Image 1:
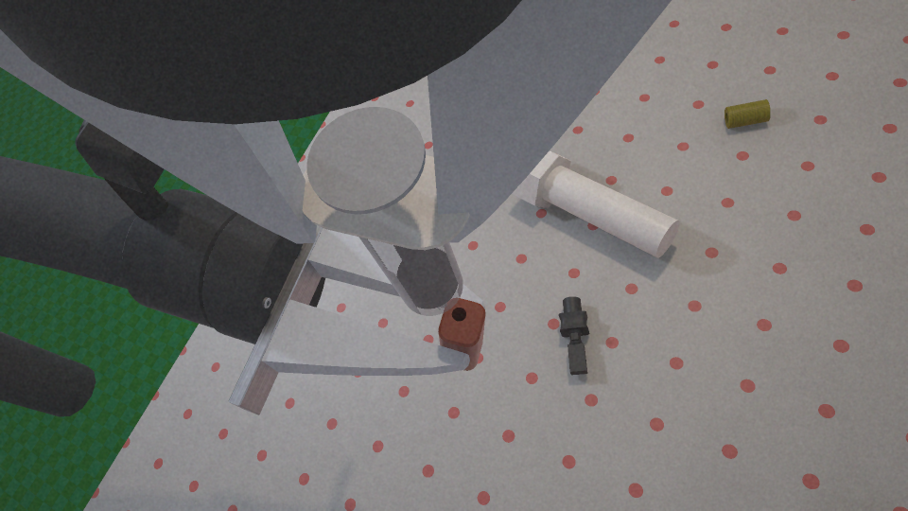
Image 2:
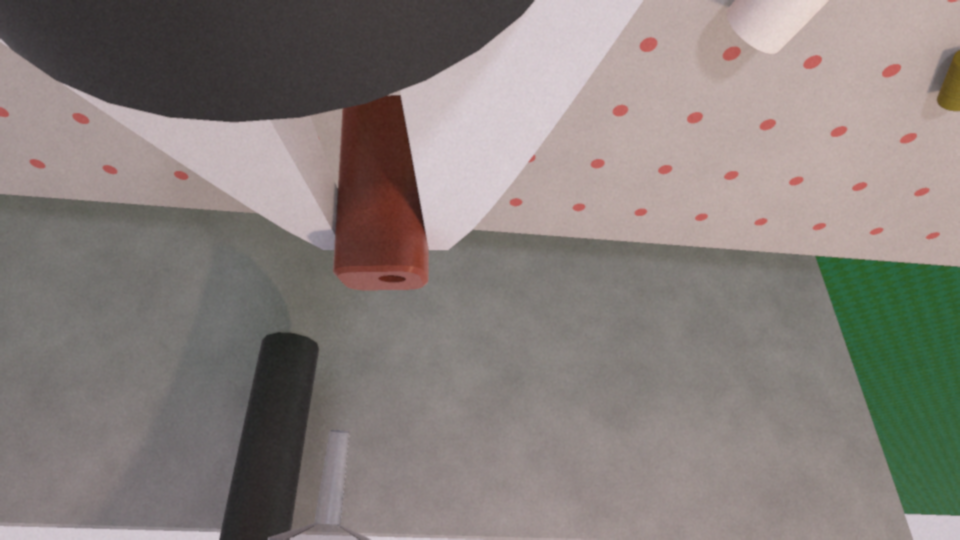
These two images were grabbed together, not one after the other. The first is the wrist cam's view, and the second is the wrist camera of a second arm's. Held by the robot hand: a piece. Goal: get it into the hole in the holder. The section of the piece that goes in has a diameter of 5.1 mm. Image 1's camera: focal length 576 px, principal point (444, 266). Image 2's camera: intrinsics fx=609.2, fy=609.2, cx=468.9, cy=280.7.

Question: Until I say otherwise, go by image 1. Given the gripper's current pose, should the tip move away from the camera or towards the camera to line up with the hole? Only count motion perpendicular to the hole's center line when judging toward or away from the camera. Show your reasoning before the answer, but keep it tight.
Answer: Image 1: tip at (441, 305), hole at (459, 314)
Image 2: tip at (339, 431), hole at (392, 278)
Let g be the gap along the axis, d the offset away from image 1's camera, and s the offset to the right in image 1
s ≈ -6.6 mm
In image 1 it looks 3.5 mm out along the axis: 0.32 g + 0.95 d + 0.04 s = 3.5
In image 2 it looks 31.8 mm out along the axis: 0.96 g - 0.13 d + 0.23 s = 31.8
Solving: g = 33.7 mm, d = -7.4 mm
Answer: away
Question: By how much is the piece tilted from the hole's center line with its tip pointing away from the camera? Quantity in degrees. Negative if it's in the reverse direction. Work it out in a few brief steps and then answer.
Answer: Tip at (441, 305)
50 mm back along its center line: (413, 250)
If it were straight, that would be at (435, 246)
The difference has a component of 2.2 px towards the camera
At about 3.13 px/mm, that's 2.2 / 3.13 = 0.7 mm
Its rear end leans asin(0.7 / 50) = 1° that way, so its tip points away from the camera
Answer: 1
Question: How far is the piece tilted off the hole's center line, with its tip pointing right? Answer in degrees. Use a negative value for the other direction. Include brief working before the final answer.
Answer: Tip at (441, 305)
50 mm back along its center line: (413, 250)
If it were straight, that would be at (435, 246)
The difference has a component of 22.3 px left
At about 3.47 px/mm, that's 22.3 / 3.47 = 6.4 mm
Its rear end leans asin(6.4 / 50) = 7° that way, so its tip points right
Answer: 7
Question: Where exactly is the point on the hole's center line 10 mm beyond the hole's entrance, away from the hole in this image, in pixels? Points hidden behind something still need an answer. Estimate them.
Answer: (458, 306)
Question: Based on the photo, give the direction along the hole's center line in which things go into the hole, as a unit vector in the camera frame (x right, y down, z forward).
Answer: [0.03, 0.40, 0.92]
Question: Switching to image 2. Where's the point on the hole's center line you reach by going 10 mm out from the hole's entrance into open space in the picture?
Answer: (390, 322)
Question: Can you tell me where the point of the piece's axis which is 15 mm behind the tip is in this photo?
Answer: (329, 509)
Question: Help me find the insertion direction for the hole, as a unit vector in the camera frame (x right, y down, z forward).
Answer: [0.00, -0.96, 0.27]
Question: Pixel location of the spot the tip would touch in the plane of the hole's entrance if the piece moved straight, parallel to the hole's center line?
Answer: (347, 275)
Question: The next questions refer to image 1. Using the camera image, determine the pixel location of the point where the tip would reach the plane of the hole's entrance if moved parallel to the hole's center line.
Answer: (444, 332)
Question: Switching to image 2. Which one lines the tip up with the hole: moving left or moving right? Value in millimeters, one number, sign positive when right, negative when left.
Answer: 9.8
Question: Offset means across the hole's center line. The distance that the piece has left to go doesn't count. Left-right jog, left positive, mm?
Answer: -9.8 mm
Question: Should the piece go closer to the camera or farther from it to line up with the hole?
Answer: Farther
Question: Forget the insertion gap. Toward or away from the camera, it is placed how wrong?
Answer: Too much toward the camera
